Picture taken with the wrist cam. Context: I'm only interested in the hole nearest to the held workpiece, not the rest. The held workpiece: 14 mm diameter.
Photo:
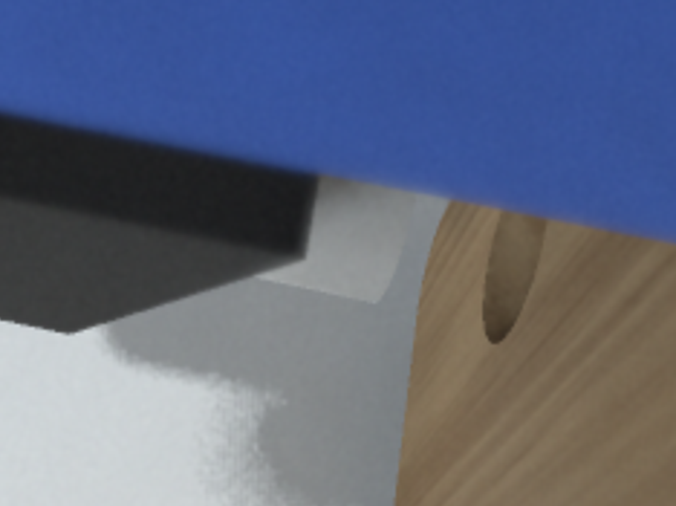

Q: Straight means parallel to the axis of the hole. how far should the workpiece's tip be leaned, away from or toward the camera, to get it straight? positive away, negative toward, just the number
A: -2°
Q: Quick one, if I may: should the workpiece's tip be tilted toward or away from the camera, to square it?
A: Toward
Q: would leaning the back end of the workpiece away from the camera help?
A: yes
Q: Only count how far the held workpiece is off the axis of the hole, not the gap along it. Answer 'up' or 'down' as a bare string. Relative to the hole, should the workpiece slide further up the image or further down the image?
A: down
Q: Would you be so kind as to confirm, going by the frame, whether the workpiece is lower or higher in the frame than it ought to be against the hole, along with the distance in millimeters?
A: Higher, 0.7 mm
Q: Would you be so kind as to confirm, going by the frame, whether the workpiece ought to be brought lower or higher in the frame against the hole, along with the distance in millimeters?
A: Lower, 0.7 mm
